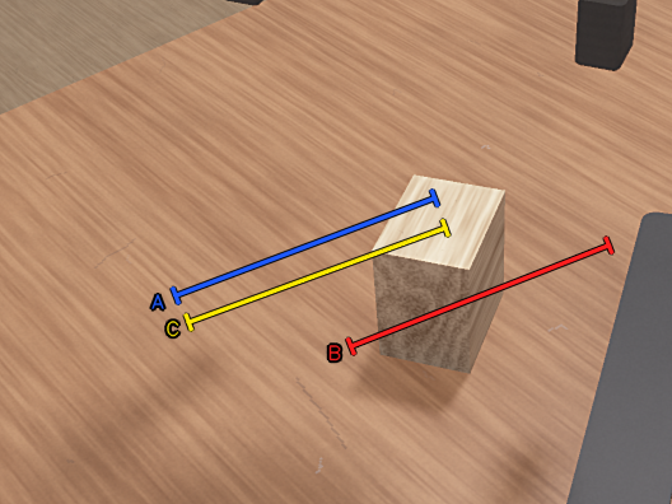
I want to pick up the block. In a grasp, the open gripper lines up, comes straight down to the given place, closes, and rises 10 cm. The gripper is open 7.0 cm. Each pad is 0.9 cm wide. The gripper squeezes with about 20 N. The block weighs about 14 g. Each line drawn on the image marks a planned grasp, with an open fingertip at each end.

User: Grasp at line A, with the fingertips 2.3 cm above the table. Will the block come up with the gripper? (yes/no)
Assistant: no
